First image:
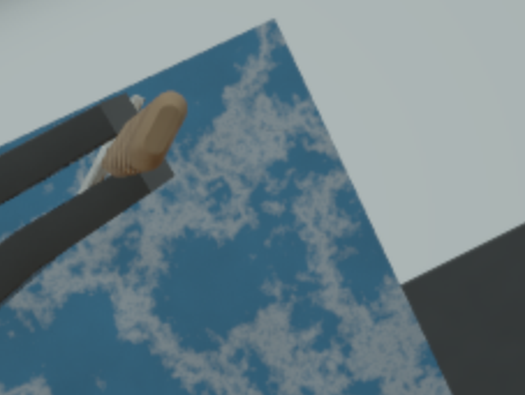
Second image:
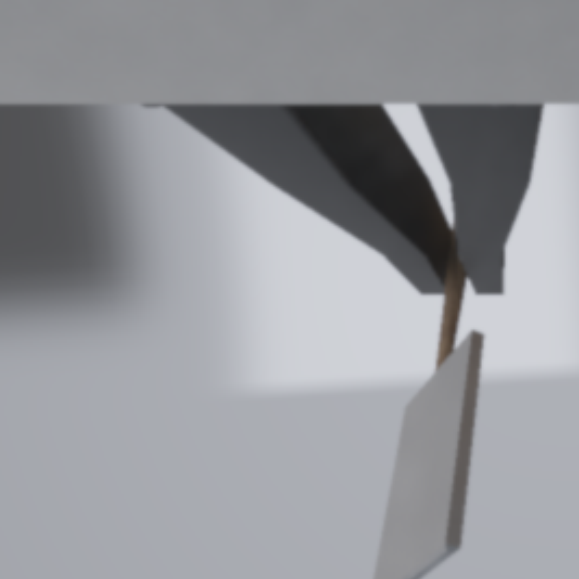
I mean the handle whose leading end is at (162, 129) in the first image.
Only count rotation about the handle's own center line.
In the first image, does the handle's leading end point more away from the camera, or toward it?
Toward
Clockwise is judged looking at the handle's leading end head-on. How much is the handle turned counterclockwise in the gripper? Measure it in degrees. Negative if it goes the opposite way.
32
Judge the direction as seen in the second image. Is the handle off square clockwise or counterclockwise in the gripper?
Clockwise
